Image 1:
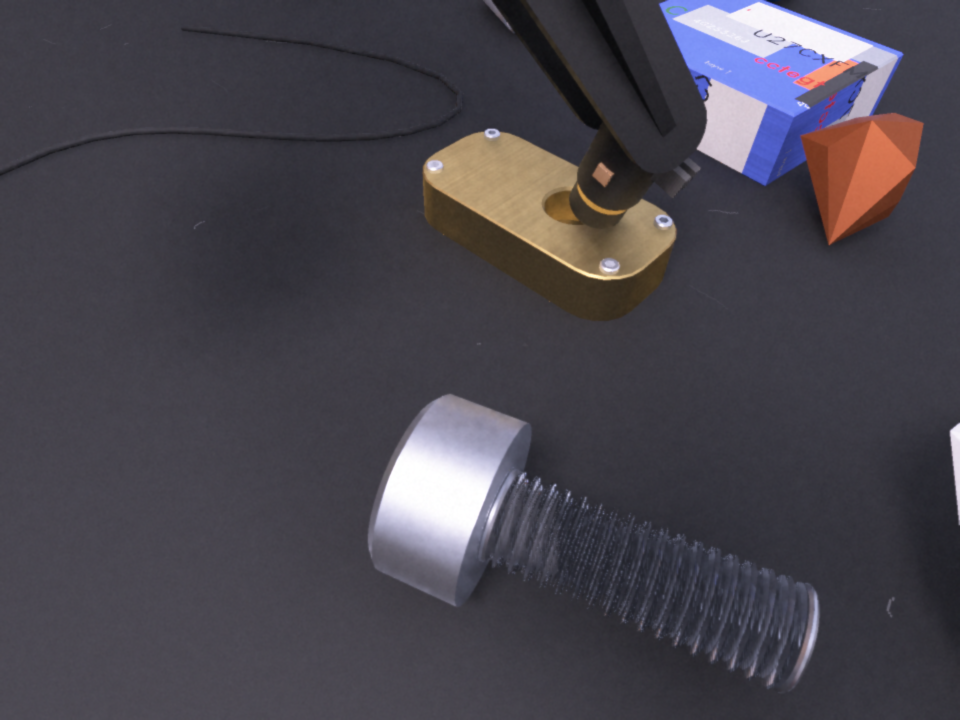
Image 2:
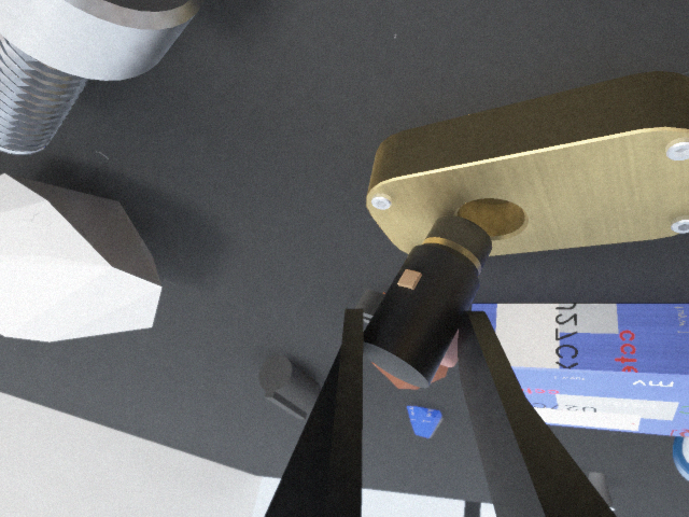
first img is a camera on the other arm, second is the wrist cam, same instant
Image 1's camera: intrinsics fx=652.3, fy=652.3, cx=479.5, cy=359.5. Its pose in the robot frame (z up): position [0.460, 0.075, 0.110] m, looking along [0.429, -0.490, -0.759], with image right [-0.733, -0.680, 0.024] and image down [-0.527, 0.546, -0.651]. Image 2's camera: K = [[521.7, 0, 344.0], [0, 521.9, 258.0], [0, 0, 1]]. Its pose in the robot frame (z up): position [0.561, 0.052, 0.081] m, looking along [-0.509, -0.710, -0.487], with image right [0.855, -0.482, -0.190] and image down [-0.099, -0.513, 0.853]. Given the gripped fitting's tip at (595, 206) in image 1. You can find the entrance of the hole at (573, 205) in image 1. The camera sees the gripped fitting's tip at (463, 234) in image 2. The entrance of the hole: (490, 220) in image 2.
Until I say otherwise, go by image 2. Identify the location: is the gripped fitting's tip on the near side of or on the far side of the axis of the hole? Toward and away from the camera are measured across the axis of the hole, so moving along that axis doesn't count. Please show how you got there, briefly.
Image 2: tip at (463, 234), hole at (490, 220)
Image 1: tip at (595, 206), hole at (573, 205)
Let g be the gap along the axis, d the offset away from image 2's camera, and s the offset to the right in image 2
s ≈ -5.3 mm
In image 2 it looks 3.2 mm out along the axis: 0.82 g + 0.58 d + 0.02 s = 3.2
In image 1 it looks 5.1 mm across the axis (right is positive): 0.78 d - 0.62 s = 5.1
Solving: g = 2.4 mm, d = 2.3 mm
So: Far side
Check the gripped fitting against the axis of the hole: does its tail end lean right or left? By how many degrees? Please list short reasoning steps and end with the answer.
Tip at (463, 234)
30 mm back along its center line: (400, 350)
If it were straight, that would be at (451, 364)
The difference has a component of 53.2 px left
At about 5.16 px/mm, that's 53.2 / 5.16 = 10.3 mm
Its tail end leans asin(10.3 / 30) = 20° that way, so its tip points right
So: 20° left
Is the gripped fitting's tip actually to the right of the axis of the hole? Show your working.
Tip at (463, 234), hole at (490, 220)
Gap along the axis ≈ 2.4 mm
Pushed straight in, it lands at (464, 225)
Its miss has a component of 24.8 px left
Scale that way ≈ 4.7 px/mm
Offset = 24.8 / 4.7 = 5.3 mm
So: No
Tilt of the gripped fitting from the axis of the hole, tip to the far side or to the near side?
Near side
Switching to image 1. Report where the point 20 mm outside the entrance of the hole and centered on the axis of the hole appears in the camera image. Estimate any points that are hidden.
(585, 130)
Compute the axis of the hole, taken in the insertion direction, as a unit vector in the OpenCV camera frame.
[-0.02, 0.65, 0.76]
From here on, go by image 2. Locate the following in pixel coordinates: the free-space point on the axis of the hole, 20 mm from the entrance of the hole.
(484, 303)
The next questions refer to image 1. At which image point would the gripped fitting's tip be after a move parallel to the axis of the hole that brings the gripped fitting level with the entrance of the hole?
(593, 214)
